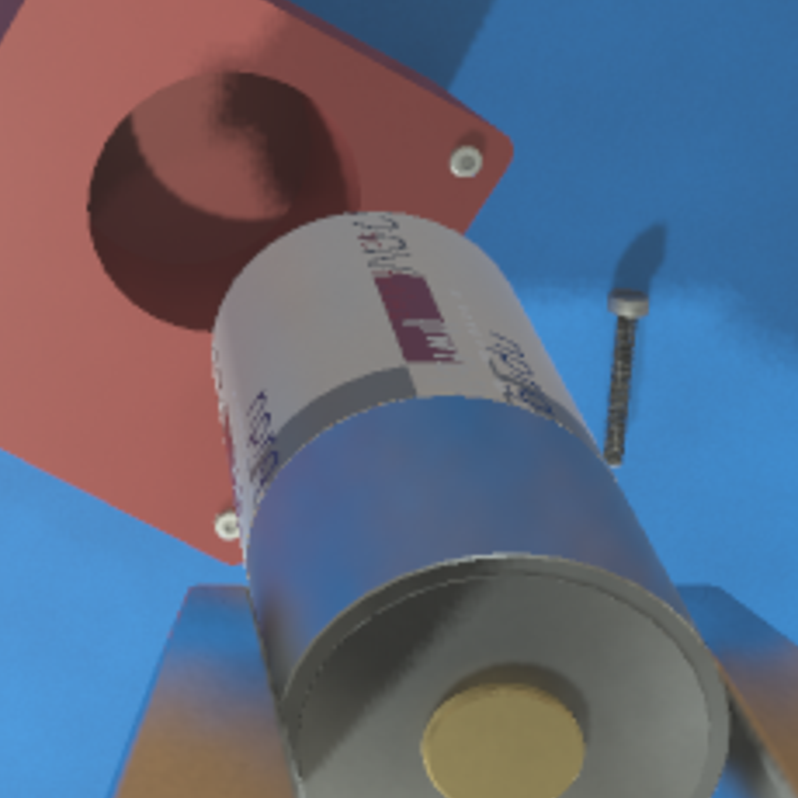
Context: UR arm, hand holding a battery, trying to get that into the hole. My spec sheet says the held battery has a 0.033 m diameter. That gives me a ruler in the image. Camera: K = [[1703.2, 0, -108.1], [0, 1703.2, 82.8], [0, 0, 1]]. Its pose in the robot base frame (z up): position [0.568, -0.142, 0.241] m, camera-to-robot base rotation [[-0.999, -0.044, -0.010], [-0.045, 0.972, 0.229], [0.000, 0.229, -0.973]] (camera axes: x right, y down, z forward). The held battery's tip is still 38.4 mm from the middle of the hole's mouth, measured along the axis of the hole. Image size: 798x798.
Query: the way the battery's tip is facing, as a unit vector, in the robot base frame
[-0.09, -0.12, -0.99]
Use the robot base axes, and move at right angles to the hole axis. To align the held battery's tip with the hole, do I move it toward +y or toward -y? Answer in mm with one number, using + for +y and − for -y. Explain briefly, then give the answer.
Move to the right ≈ -8.3 mm, along [-1.00, -0.05, 0.00]
Move toward the bottom of the picture ≈ -4.4 mm, along [-0.05, 1.00, 0.00]
y: -8.3 × -0.05 + -4.4 × 1.0 = -4.0 mm
Answer: -4.0
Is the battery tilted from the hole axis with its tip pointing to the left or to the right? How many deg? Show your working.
Tip at (365, 349)
50 mm back along its center line: (467, 648)
If it were straight, that would be at (535, 588)
The difference has a component of 59.3 px to the left
At about 12.46 px/mm, that's 59.3 / 12.46 = 4.8 mm
Its back end leans asin(4.8 / 50) = 6° that way, so its tip points to the right
Answer: 6 degrees right
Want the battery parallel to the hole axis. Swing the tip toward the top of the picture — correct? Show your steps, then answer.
Tip at (365, 349)
50 mm back along its center line: (467, 648)
If it were straight, that would be at (535, 588)
The difference has a component of 64.1 px toward the bottom of the picture
At about 11.28 px/mm, that's 64.1 / 11.28 = 5.7 mm
Its back end leans asin(5.7 / 50) = 7° that way, so its tip points toward the top of the picture
Answer: No
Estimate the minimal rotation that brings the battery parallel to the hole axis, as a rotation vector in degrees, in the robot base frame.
[7, -5, 0]
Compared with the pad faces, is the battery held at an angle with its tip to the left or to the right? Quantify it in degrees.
5 degrees right
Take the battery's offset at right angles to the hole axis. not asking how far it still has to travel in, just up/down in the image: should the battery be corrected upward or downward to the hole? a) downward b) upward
b
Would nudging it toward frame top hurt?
No
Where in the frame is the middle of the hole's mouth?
(223, 204)
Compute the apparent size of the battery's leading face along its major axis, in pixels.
312
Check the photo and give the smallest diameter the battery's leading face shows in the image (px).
268
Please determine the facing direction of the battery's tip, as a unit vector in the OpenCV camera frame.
[0.10, -0.34, 0.94]
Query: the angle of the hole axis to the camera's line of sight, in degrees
20
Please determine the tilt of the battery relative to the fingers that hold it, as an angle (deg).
15
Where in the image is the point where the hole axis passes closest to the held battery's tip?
(291, 310)
